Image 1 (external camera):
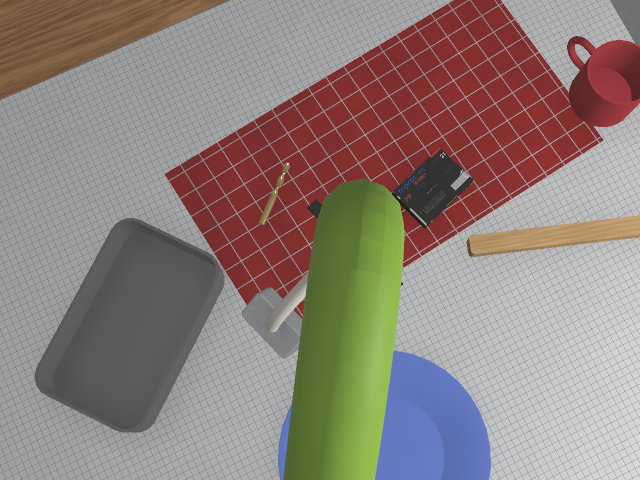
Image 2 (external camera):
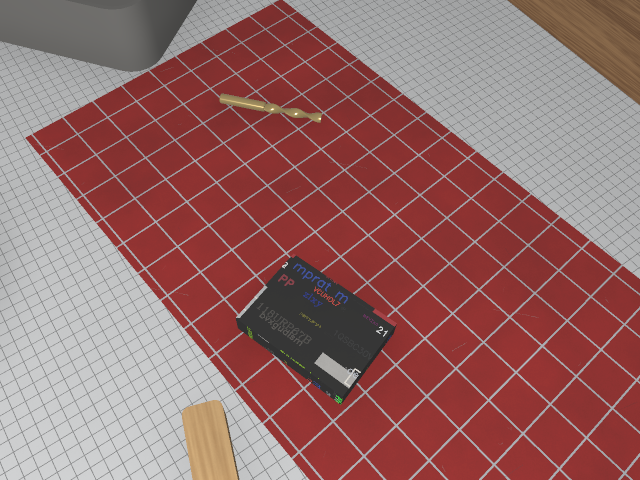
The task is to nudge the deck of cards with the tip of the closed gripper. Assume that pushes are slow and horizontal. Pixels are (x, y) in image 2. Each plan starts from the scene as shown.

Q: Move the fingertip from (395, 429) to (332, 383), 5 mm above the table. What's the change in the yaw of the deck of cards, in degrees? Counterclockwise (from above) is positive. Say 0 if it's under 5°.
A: -6

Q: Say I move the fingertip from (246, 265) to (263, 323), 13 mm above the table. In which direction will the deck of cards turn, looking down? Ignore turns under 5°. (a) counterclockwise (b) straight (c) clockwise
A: a

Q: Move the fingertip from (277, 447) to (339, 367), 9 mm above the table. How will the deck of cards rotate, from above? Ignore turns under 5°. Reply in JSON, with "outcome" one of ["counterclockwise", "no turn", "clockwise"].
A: {"outcome": "counterclockwise"}

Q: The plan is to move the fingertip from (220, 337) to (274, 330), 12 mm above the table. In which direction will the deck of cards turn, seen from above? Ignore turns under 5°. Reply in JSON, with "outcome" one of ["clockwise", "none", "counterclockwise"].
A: {"outcome": "clockwise"}

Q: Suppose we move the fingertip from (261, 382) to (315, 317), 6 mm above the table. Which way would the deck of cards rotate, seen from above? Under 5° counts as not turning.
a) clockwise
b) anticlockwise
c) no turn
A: a

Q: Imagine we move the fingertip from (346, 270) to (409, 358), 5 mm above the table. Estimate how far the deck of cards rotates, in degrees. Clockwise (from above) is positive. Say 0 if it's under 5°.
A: 16

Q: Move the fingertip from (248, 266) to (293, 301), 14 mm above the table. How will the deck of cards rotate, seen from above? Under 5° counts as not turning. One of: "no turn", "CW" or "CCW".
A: no turn

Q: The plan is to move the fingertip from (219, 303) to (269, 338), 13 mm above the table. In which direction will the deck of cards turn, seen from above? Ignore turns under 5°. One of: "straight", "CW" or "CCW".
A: CCW

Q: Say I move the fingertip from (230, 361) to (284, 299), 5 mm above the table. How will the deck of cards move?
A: It slides, and turns clockwise by about 40° (seen from above).
